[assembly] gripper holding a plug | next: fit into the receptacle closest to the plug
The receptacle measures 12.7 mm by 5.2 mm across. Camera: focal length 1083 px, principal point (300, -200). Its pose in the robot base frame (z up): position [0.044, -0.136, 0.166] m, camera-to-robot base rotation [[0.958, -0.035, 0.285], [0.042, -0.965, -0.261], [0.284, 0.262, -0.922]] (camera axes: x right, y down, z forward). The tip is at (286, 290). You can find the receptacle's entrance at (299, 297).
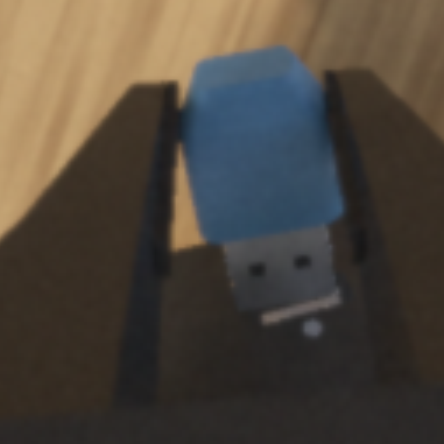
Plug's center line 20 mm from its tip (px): (259, 150)
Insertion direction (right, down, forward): [0.06, 0.95, 0.29]
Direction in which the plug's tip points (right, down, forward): [0.15, 0.94, 0.32]
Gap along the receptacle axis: 1.7 mm
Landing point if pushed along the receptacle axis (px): (287, 302)
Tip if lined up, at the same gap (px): (298, 285)
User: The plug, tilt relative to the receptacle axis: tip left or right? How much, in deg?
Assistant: 5° right
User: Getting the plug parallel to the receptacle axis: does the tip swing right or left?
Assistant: Left
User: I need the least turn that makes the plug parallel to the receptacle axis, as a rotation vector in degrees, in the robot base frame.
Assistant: [0, 0, -5]
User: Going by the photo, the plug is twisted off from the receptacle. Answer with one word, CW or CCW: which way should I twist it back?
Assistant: CCW
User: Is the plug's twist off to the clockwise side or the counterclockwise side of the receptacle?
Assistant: clockwise
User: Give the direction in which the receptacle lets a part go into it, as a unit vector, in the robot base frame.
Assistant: [0.11, -0.99, 0.00]
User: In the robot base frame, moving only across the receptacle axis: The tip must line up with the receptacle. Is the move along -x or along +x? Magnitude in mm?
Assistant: 1.6 mm +x
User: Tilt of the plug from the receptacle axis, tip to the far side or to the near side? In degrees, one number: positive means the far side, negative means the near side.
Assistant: 1
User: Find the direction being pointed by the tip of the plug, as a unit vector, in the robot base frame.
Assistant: [0.20, -0.98, -0.01]
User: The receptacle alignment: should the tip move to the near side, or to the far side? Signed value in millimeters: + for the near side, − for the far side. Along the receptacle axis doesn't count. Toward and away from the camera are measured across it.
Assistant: -0.6
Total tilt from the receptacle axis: 5°
